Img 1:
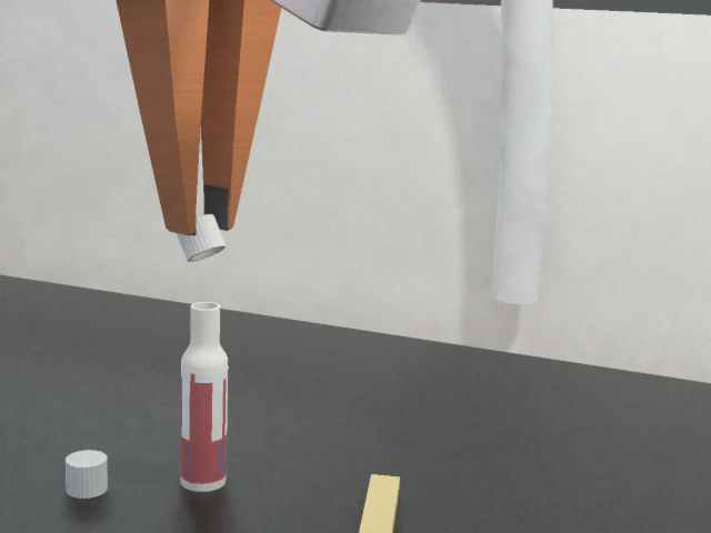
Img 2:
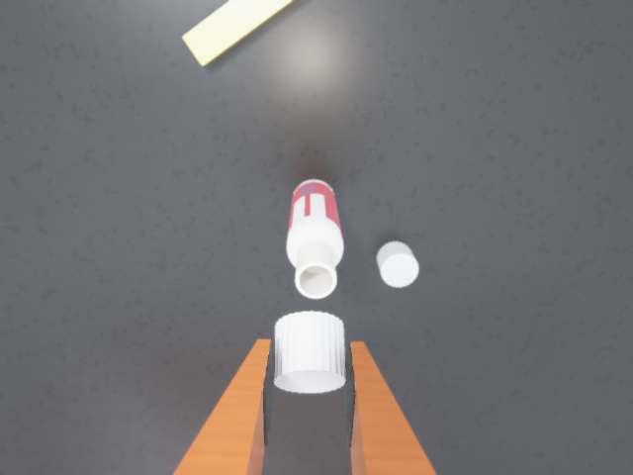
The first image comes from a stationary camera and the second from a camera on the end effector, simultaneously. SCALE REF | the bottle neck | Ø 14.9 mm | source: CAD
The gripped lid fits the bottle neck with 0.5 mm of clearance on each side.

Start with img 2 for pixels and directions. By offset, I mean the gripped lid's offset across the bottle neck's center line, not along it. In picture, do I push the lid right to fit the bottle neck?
Yes

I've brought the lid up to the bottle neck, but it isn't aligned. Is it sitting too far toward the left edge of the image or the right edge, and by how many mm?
The left edge, 2.3 mm

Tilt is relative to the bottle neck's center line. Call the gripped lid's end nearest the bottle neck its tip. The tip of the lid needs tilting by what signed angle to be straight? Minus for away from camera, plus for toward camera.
-32°

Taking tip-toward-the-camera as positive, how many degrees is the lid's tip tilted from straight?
32 degrees

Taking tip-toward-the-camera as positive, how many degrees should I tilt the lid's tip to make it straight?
-32 degrees

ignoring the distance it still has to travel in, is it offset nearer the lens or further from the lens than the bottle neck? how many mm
further from the lens, 2.0 mm

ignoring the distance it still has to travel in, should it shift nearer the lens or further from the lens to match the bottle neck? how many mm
nearer the lens, 2.0 mm
